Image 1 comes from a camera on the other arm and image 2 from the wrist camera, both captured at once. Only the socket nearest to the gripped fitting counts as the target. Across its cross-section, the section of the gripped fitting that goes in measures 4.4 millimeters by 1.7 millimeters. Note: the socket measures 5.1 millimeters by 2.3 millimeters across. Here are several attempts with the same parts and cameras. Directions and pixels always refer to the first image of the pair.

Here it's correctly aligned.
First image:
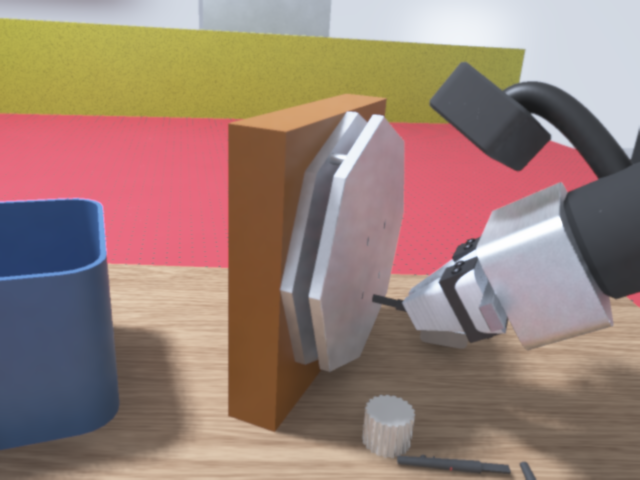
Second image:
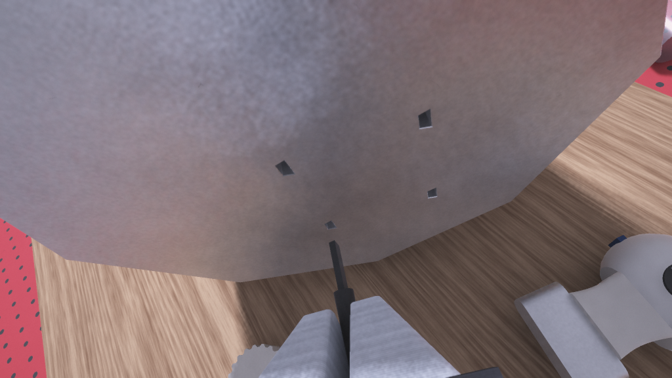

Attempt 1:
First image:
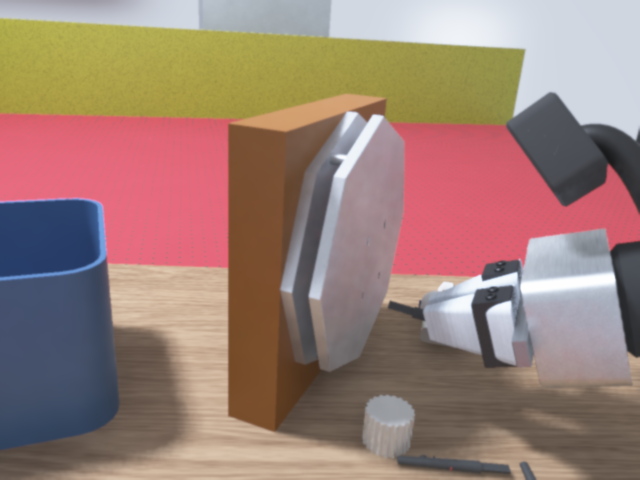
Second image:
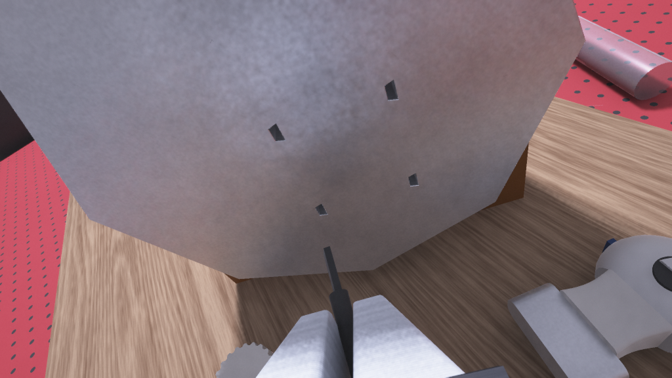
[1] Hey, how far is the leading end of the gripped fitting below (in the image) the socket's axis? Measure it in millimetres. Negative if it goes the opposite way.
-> 1.1
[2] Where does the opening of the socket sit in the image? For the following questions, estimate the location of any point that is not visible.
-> x=362, y=295
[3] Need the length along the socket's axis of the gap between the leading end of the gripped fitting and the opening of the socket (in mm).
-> 14.0

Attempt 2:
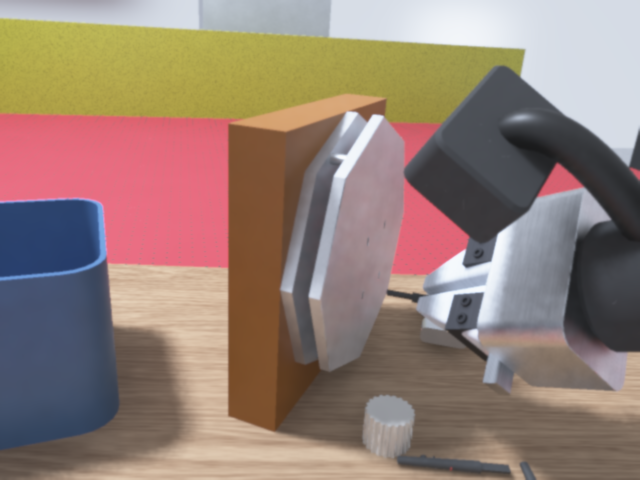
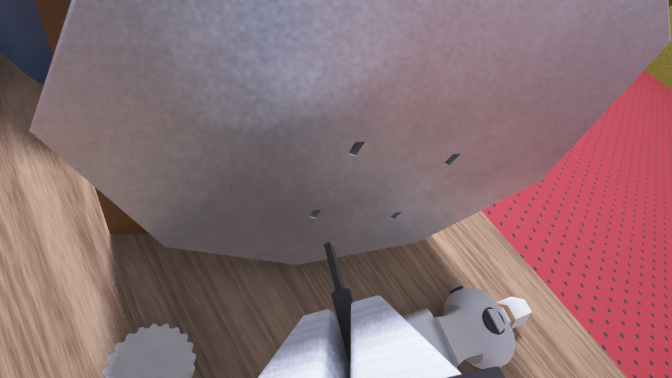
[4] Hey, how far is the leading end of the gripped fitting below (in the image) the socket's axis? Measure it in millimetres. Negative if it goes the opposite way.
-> -4.5
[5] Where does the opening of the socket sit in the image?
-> x=362, y=295
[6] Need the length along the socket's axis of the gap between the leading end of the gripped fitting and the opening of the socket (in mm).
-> 12.5
